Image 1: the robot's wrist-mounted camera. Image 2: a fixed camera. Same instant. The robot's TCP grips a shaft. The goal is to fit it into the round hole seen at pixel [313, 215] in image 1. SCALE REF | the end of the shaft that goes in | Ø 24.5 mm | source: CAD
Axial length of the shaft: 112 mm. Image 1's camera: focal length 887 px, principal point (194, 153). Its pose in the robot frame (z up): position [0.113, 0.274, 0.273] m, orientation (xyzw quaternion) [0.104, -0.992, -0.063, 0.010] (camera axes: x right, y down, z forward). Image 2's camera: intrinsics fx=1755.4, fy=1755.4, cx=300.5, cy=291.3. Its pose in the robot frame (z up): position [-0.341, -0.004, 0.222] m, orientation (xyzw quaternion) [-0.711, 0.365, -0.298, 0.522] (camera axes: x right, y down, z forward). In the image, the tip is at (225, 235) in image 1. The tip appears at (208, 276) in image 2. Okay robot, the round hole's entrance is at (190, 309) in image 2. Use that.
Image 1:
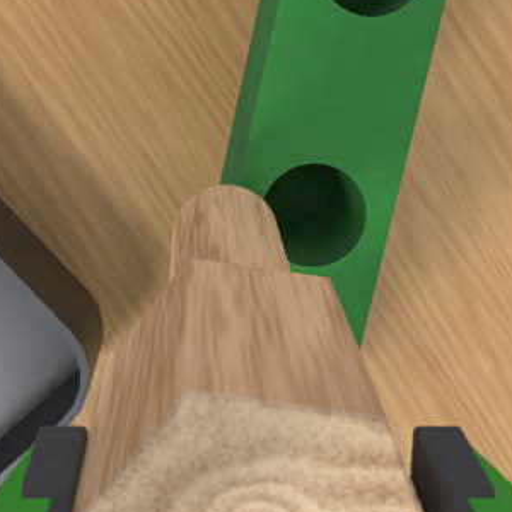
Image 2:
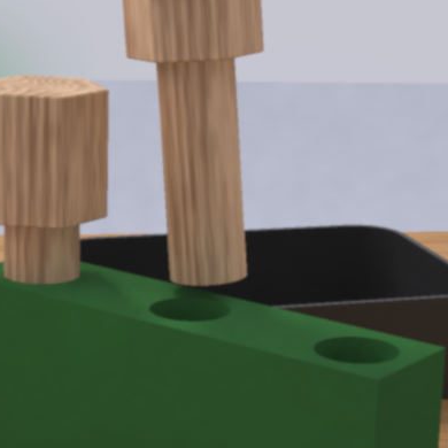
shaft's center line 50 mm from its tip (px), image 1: (234, 323)
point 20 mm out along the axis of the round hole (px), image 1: (326, 233)
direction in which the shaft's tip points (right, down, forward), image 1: [0.00, -0.23, 0.97]
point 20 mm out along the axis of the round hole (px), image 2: (191, 246)
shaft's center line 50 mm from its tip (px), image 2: (199, 121)
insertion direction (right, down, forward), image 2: [-0.04, 0.96, 0.28]
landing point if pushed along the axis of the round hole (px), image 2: (208, 290)
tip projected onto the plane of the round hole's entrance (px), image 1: (224, 230)
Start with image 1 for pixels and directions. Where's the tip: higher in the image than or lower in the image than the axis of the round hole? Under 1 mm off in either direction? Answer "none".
lower
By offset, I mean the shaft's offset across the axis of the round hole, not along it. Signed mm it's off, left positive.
21 mm
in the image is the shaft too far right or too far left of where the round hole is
too far left
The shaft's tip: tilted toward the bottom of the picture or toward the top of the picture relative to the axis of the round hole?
up
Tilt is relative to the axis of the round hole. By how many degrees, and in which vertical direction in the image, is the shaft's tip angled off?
6° up
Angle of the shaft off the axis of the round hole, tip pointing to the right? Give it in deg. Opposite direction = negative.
0
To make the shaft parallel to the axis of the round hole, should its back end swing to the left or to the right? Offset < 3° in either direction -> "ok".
ok
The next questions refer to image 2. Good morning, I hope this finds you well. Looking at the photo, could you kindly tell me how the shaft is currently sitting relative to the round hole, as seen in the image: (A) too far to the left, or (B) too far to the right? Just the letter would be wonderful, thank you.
B
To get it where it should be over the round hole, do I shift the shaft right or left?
left
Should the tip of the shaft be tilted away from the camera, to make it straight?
Yes
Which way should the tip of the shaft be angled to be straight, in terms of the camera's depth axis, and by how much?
Away from the camera, 3°
